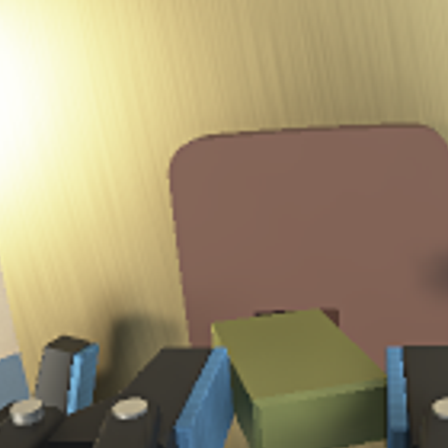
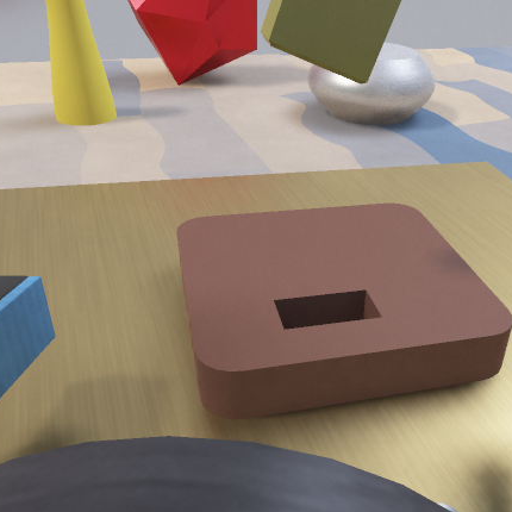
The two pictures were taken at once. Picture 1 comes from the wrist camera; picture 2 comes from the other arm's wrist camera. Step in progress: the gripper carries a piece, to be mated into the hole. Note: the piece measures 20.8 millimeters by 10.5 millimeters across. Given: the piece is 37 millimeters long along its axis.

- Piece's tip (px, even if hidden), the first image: (266, 339)
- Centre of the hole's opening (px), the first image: (297, 330)
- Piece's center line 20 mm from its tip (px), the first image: (294, 379)
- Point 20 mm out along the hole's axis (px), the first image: (289, 361)
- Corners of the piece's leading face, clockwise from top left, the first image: (215, 325), (313, 311), (314, 353), (219, 368)
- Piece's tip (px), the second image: (312, 61)
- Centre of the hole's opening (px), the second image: (327, 308)
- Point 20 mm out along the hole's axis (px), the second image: (330, 226)
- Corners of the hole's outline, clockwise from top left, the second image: (273, 300), (365, 289), (382, 317), (284, 329)
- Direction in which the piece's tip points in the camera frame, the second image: [-0.39, 0.81, 0.43]
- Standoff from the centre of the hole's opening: 47.9 mm
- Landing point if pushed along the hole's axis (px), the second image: (307, 270)
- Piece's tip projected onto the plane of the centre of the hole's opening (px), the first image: (291, 268)
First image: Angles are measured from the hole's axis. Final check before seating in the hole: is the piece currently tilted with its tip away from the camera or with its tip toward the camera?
It is tilted with its tip 8° away from the camera.
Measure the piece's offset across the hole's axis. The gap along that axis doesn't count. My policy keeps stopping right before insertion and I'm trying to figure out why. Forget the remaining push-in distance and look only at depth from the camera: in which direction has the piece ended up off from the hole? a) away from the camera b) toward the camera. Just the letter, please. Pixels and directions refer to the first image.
b
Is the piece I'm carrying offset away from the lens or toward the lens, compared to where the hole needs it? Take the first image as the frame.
It's offset toward the lens.
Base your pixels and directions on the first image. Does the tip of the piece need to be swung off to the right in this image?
Yes.
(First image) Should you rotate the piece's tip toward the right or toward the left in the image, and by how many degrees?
Toward the right, 20°
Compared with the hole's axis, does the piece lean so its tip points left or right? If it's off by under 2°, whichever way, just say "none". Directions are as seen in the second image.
Left
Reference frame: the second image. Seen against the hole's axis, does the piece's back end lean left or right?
Right
